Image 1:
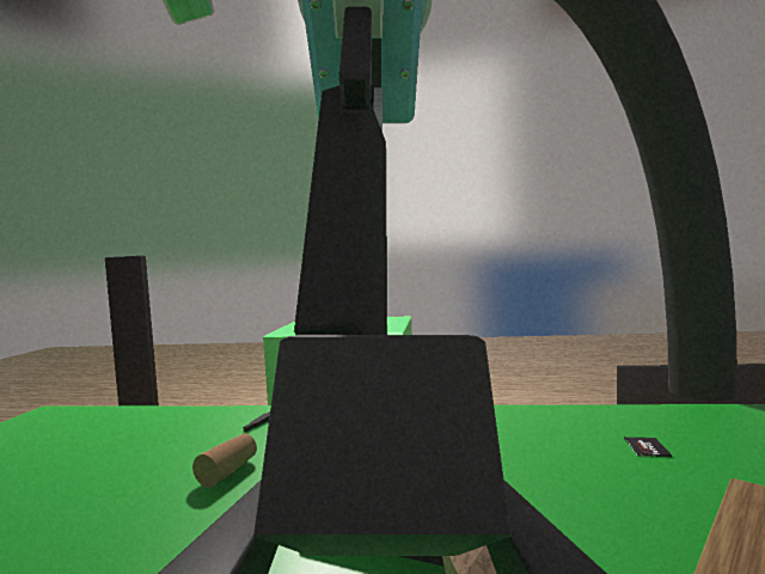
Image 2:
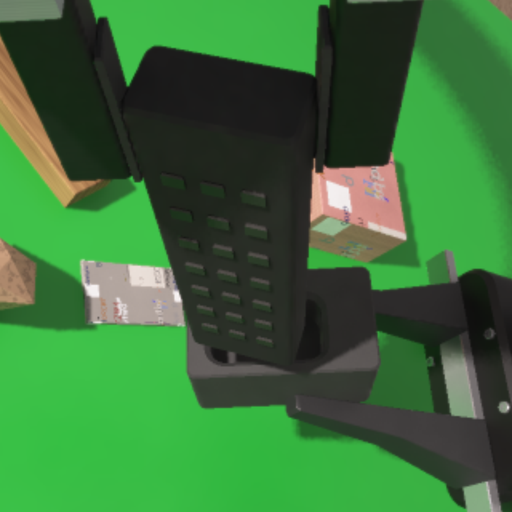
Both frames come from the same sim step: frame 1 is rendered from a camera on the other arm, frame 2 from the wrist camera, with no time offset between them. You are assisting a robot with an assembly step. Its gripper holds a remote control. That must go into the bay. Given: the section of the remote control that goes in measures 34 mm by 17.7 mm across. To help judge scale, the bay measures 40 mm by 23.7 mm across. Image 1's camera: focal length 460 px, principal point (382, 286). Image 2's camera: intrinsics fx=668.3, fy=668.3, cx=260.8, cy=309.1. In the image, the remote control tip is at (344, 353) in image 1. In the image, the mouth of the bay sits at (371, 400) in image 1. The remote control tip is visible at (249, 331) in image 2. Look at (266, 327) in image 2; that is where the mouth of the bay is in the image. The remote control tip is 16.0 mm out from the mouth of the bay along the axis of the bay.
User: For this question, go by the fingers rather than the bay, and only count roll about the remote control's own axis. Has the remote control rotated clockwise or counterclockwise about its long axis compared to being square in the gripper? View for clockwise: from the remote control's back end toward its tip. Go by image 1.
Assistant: Clockwise

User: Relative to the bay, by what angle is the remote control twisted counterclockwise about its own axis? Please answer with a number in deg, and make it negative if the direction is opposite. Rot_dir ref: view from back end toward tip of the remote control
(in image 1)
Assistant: -18

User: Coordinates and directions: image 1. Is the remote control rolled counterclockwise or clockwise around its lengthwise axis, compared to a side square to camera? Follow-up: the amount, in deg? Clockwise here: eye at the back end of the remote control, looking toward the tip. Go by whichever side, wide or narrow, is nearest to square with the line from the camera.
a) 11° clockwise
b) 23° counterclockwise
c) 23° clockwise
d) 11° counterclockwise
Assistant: c

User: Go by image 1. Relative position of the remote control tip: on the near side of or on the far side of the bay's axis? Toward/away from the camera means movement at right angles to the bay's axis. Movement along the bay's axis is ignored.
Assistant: Far side

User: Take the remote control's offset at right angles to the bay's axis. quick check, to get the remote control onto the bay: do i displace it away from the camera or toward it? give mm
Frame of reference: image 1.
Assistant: toward the camera, 5.9 mm

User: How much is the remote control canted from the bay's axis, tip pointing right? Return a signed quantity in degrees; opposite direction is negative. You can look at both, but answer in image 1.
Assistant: 0
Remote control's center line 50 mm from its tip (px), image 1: (350, 223)
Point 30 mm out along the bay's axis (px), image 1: (372, 303)
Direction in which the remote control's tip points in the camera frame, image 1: [0.00, 0.84, -0.54]
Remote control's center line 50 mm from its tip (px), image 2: (239, 252)
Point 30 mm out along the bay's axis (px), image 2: (263, 288)
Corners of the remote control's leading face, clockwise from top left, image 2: (209, 298), (303, 321), (290, 365), (194, 341)
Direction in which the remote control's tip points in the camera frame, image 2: [0.04, 0.44, 0.90]
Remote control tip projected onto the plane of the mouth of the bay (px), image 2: (251, 350)
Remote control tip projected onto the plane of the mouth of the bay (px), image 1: (341, 406)

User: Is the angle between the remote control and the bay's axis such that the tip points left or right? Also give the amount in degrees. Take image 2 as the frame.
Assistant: 0°
